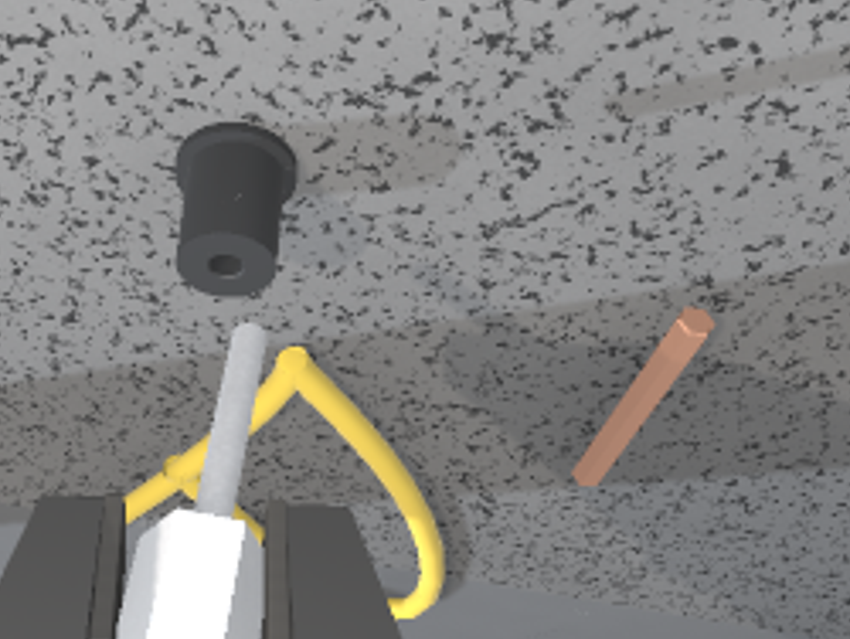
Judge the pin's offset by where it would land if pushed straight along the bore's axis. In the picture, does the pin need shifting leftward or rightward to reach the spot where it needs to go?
It needs shifting leftward.
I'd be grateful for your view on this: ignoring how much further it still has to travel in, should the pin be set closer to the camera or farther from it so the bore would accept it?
farther
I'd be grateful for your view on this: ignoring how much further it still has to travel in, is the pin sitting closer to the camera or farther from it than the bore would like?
closer
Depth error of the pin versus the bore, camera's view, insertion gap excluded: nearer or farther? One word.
nearer
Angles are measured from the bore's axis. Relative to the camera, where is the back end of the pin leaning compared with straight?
Toward the camera
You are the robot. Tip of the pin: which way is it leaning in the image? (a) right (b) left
a
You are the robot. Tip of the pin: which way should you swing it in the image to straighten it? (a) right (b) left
b
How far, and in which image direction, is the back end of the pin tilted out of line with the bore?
5° to the left
